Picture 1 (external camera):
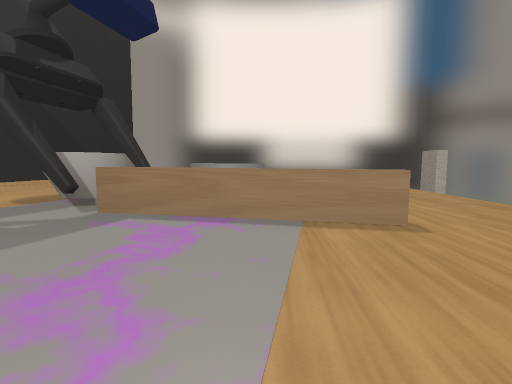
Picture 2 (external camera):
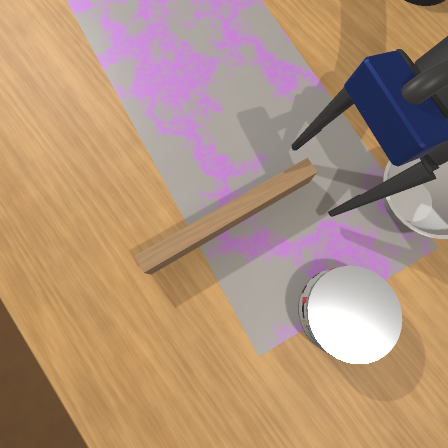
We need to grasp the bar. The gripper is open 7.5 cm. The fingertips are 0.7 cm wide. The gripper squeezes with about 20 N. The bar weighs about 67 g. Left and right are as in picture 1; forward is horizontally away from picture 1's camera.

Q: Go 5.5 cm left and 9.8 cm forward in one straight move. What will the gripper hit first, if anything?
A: The bowl
